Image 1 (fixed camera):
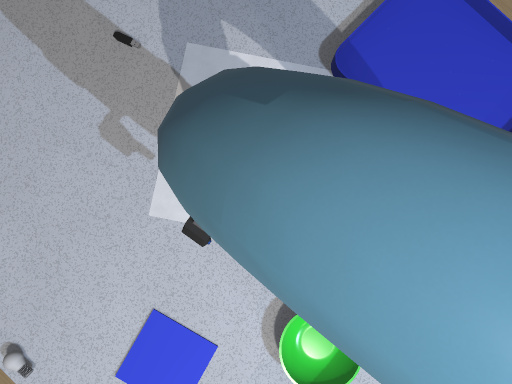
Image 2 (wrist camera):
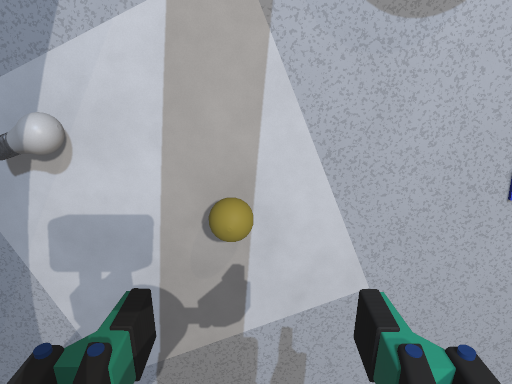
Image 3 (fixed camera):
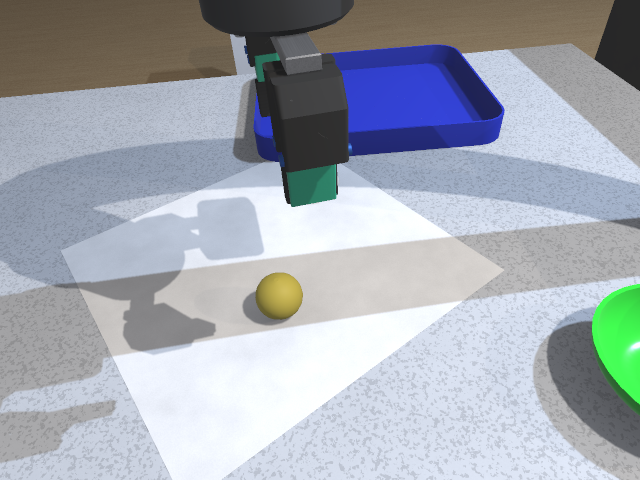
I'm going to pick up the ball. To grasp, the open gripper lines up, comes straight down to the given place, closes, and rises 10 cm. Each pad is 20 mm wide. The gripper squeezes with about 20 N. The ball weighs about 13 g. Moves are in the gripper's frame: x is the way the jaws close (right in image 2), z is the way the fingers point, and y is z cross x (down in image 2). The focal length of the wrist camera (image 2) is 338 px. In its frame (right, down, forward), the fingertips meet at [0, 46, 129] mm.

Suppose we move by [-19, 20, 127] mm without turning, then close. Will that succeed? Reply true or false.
true

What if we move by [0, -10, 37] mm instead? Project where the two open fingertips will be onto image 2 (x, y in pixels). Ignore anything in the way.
[174, 243] and [336, 244]

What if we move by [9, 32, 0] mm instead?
[182, 376] and [368, 377]
